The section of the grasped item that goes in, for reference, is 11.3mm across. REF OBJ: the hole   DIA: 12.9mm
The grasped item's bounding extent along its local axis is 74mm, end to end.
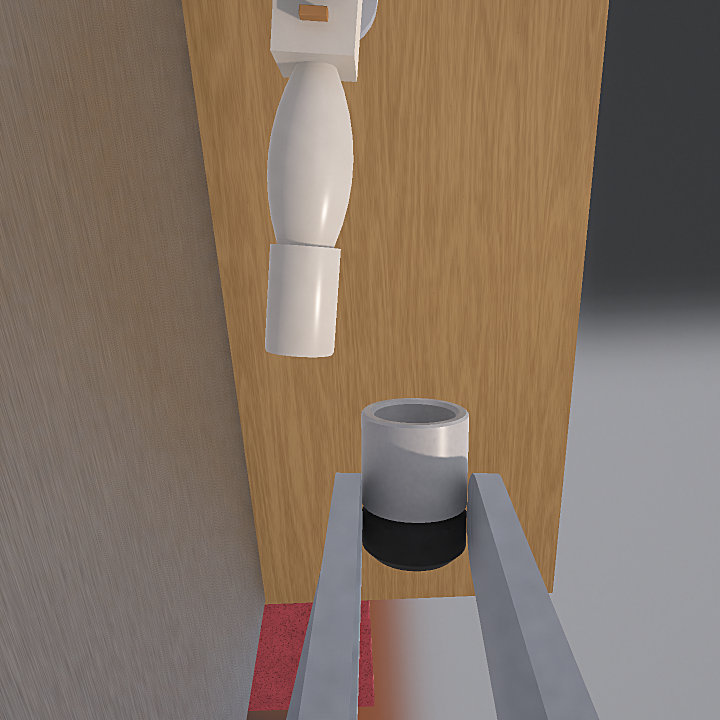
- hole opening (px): x=414, y=410
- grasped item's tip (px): x=299, y=352
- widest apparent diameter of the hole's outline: 82 px
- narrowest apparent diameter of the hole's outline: 21 px
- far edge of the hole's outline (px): x=411, y=400
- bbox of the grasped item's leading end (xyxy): [266, 347, 331, 357]
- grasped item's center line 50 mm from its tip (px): x=318, y=30
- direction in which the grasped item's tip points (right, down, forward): [-0.07, 0.99, 0.14]
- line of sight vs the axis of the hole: 75°
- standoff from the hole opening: 8.5 mm
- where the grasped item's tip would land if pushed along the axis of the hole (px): x=300, y=402
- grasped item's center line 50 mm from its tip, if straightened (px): x=291, y=24

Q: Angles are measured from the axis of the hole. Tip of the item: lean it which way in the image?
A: Right

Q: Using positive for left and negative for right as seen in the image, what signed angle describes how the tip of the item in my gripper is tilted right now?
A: 5°

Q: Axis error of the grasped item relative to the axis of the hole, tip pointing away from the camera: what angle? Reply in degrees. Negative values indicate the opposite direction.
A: -3

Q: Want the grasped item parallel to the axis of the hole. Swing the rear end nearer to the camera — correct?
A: yes

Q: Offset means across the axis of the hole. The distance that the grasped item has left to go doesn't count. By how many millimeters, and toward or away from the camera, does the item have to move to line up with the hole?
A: 5.5 mm toward the camera.

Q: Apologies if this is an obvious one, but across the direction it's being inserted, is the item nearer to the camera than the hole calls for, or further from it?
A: further
